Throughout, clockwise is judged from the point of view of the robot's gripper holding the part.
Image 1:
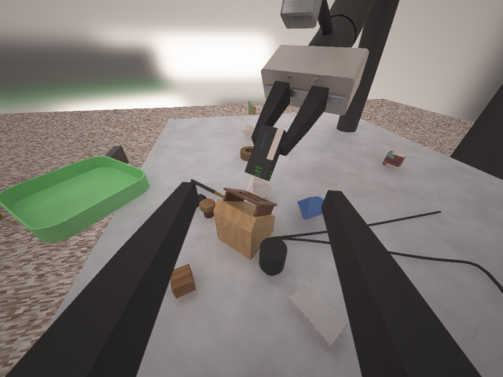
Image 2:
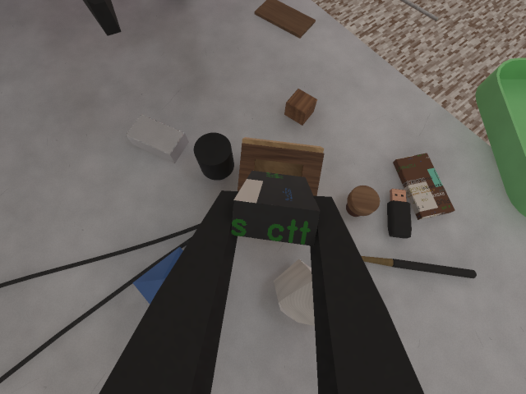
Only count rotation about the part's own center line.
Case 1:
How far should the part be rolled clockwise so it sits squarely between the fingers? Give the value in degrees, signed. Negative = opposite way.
-4
